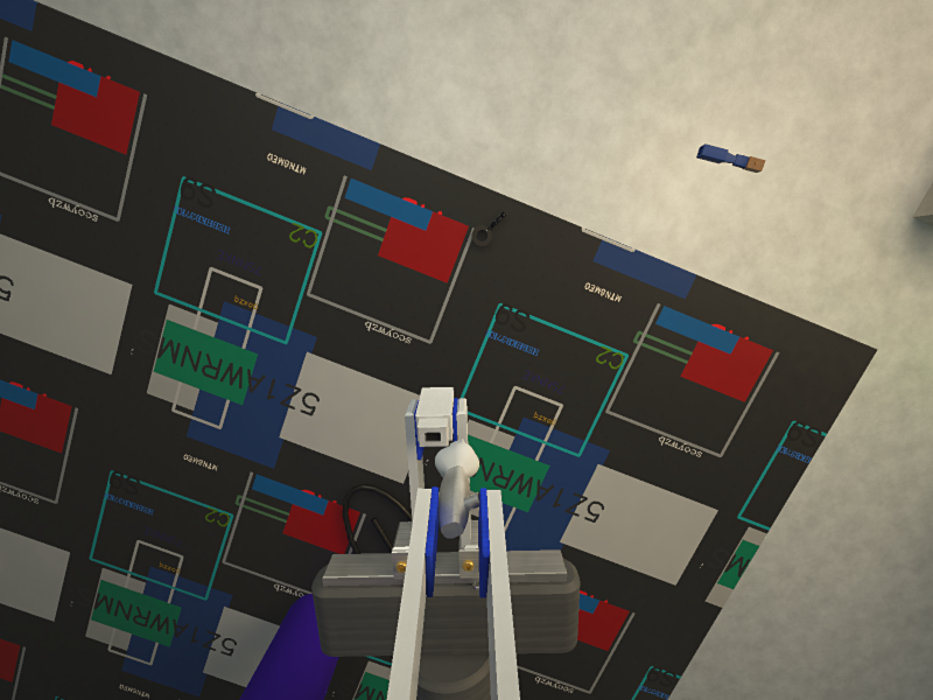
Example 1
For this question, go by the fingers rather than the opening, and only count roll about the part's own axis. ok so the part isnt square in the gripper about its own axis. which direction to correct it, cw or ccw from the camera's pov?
cw

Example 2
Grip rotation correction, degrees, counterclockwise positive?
-30°

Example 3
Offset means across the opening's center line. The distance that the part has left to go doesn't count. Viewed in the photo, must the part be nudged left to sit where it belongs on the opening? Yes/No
Yes

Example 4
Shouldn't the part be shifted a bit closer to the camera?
No

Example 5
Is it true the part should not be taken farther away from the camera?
No

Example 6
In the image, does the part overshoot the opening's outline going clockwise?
No.
